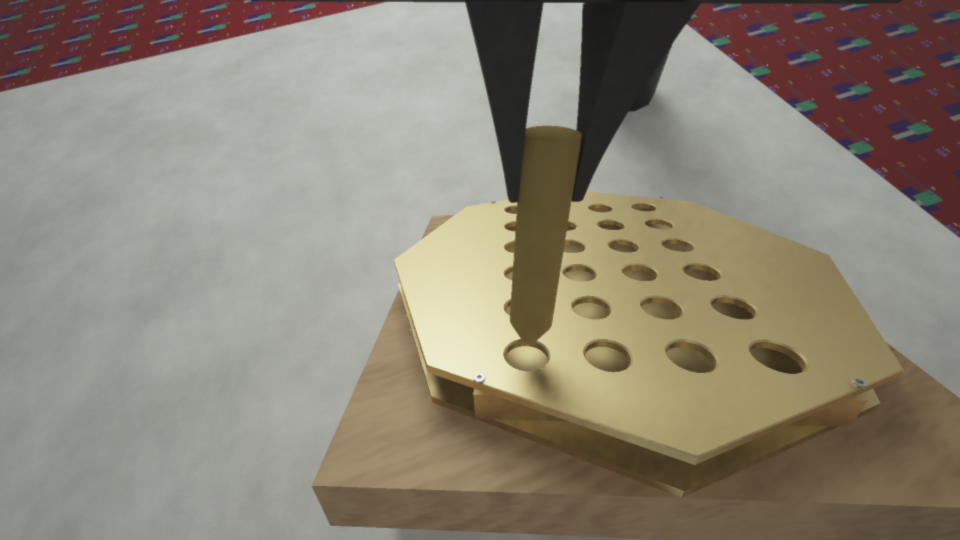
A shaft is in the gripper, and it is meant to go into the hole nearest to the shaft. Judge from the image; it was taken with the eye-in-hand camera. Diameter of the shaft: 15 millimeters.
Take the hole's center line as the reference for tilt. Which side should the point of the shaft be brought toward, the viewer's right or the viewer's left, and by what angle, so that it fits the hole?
The viewer's right, 3°
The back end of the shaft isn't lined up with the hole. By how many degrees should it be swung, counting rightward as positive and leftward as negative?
-3°
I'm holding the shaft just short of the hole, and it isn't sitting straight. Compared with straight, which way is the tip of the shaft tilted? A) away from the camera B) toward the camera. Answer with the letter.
A
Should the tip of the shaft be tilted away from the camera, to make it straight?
No
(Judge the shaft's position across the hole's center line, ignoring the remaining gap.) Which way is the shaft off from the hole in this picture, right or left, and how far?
Right, 1 mm
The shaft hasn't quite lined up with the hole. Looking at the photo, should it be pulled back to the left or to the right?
It should be pulled back to the left.
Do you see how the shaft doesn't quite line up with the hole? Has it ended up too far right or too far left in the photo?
It's ended up too far right.
